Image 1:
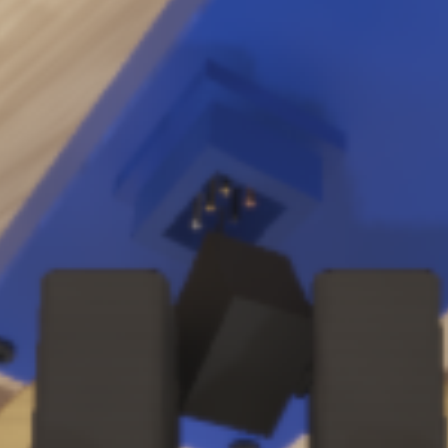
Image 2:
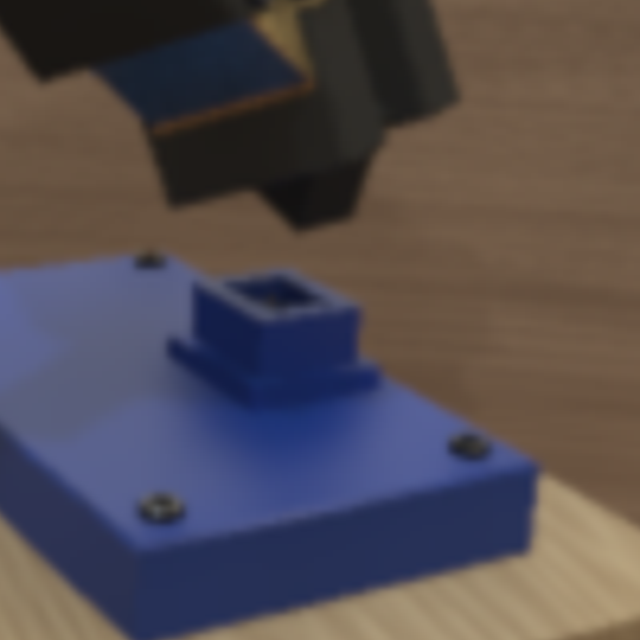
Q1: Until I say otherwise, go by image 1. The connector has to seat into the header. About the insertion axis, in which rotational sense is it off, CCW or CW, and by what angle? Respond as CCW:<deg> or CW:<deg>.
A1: CCW:8
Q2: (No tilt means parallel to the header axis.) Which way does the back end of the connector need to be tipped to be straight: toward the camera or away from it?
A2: The back end needs to be tipped away from the camera.
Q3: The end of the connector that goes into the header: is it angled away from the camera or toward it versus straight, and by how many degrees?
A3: Away from the camera, 20°
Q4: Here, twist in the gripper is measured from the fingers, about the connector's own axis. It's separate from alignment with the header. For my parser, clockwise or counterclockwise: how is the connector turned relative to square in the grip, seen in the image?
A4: clockwise
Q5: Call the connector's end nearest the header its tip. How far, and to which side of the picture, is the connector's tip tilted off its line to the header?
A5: 11° to the left
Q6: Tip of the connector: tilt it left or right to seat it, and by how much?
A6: Right by 11°
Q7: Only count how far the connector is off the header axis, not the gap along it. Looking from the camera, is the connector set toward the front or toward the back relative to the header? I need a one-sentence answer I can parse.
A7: It is set toward the front.
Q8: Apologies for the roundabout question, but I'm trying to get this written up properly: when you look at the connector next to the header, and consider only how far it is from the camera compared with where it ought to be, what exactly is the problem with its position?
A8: It's too close to the camera
